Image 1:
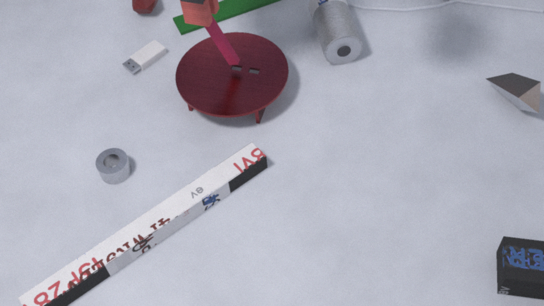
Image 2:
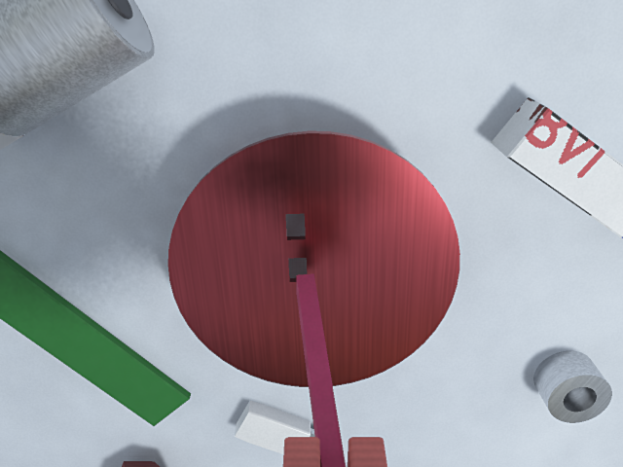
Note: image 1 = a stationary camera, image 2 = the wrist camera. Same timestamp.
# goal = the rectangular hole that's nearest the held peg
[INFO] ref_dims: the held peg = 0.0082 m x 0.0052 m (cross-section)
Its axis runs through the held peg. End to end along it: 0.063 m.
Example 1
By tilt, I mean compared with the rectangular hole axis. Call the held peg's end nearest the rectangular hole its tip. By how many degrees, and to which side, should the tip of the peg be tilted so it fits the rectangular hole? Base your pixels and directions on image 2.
7° to the right
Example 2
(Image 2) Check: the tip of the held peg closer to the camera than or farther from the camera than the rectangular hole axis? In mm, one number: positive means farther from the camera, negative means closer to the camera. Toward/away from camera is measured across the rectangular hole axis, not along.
0
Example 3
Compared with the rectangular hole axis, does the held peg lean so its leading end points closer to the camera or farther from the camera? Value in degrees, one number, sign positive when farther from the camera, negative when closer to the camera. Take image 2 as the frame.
-17
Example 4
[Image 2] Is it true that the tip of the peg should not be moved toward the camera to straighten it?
Yes
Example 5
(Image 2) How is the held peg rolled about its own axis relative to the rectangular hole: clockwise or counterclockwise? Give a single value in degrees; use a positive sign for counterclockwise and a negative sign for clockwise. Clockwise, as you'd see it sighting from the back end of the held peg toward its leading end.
-2
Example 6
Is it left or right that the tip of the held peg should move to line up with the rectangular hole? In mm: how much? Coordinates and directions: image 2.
left, 2 mm
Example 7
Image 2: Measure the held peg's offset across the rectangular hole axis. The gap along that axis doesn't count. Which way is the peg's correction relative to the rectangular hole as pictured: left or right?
Left
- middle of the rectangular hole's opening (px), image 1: (236, 67)
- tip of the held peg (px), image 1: (234, 62)
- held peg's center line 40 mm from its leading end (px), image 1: (212, 27)
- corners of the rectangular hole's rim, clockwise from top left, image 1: (232, 64), (242, 66), (240, 70), (230, 69)
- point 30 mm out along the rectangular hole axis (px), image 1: (232, 40)
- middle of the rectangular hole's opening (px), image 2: (297, 270)
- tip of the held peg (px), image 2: (305, 283)
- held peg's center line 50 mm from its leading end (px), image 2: (329, 447)
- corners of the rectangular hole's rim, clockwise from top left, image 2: (288, 258), (306, 257), (307, 281), (289, 282)
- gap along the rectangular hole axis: 8 mm
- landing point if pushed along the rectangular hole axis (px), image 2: (305, 269)
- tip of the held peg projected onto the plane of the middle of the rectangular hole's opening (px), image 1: (235, 69)
